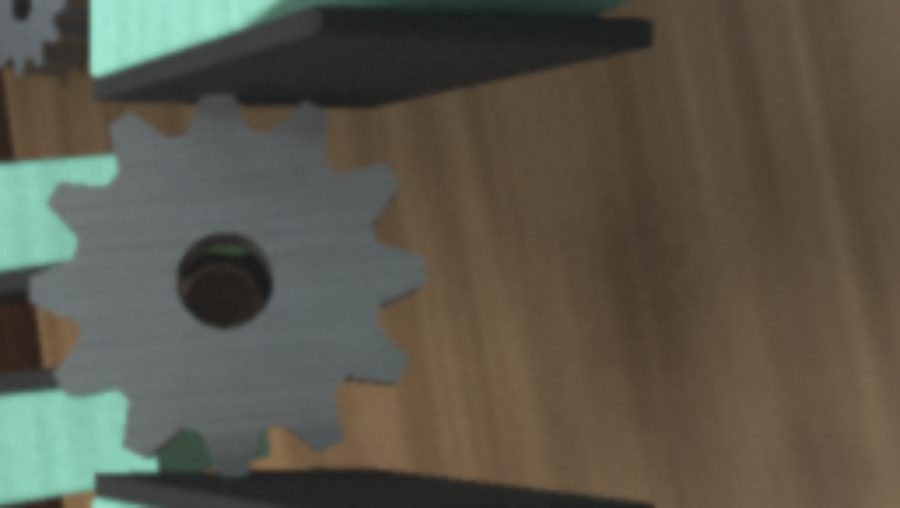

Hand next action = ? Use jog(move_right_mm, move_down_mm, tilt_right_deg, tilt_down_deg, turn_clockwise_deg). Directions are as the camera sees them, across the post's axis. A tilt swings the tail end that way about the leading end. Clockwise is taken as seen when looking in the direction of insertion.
jog(-0.6, 1.1, 1, 2, 0)

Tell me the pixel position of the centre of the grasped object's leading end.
(227, 290)

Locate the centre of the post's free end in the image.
(219, 306)

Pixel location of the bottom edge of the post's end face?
(219, 342)

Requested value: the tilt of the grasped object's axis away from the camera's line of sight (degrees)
4.0

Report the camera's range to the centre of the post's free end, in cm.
16.1 cm

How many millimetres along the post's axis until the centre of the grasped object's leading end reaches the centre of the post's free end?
Hard to tell when looking along the axis: about 0 to 5 mm. A side view would settle it.

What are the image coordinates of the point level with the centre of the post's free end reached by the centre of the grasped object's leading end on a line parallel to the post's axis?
(227, 291)

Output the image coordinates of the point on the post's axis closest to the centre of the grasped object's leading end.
(219, 305)

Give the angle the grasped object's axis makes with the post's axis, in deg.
2.0
